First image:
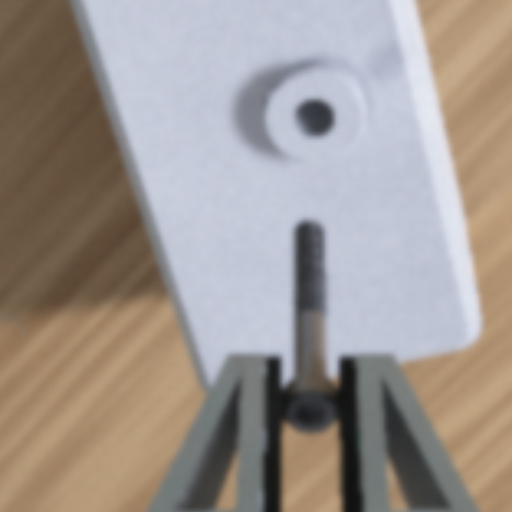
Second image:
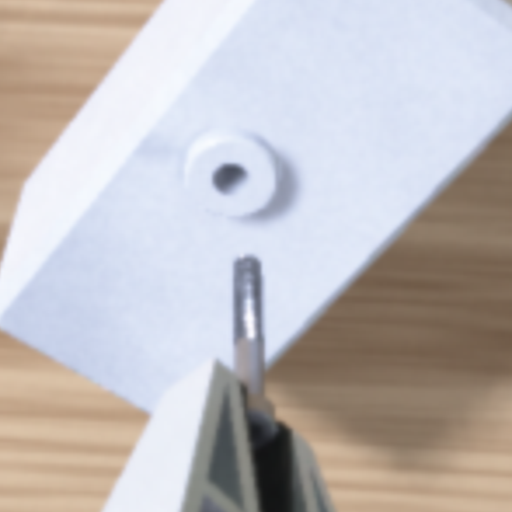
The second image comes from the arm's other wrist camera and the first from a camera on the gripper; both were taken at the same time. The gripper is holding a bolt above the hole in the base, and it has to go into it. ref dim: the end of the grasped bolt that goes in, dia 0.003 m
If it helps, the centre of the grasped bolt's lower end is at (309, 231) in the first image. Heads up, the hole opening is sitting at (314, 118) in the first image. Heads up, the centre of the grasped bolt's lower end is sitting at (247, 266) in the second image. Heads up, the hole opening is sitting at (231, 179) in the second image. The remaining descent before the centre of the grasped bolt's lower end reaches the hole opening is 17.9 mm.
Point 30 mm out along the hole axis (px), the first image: (317, 265)
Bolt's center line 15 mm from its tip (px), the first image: (310, 328)
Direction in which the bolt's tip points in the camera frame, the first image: [0.00, -0.61, 0.79]
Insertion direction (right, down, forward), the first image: [0.00, -0.54, 0.84]
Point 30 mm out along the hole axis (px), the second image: (209, 352)
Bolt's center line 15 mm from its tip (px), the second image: (248, 353)
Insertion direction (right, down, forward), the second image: [0.07, -0.66, 0.75]
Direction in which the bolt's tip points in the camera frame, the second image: [0.00, -0.61, 0.79]
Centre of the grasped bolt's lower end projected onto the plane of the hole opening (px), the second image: (257, 168)
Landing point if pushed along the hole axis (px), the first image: (307, 147)
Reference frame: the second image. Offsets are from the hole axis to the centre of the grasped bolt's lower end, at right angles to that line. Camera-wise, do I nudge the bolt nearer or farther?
farther
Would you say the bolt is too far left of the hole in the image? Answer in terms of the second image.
No
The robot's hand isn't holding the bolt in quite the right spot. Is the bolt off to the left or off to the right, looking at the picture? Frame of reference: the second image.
It's off to the right.
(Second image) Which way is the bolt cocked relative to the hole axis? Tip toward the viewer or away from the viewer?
Away
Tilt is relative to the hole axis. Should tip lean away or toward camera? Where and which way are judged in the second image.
toward
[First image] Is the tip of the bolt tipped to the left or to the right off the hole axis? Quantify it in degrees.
Right, 0.2°
